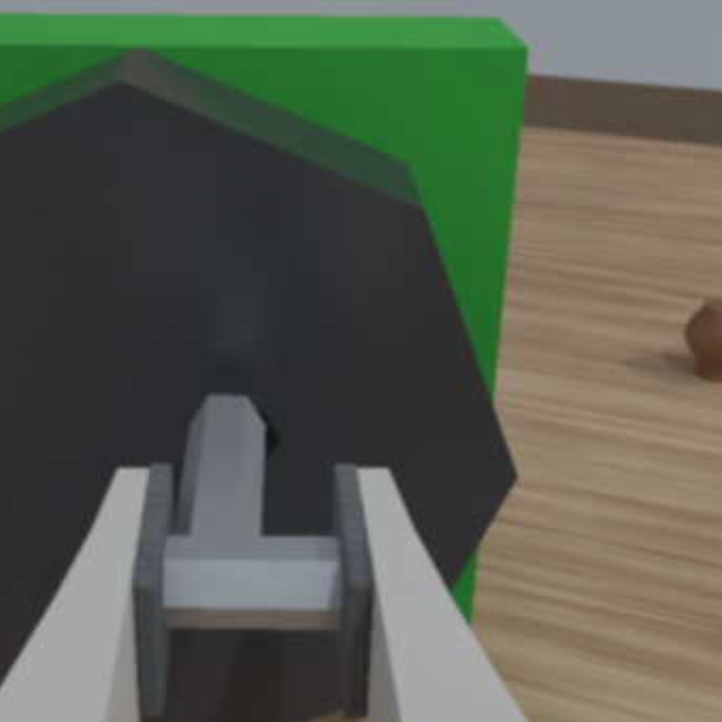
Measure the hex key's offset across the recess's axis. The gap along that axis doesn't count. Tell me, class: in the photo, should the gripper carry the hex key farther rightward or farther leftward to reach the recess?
It should carry it farther rightward.
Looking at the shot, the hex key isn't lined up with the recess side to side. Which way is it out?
Left
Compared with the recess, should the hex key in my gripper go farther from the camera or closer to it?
It should go farther from the camera.
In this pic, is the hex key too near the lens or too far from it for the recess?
Too near
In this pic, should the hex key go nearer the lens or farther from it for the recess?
Farther
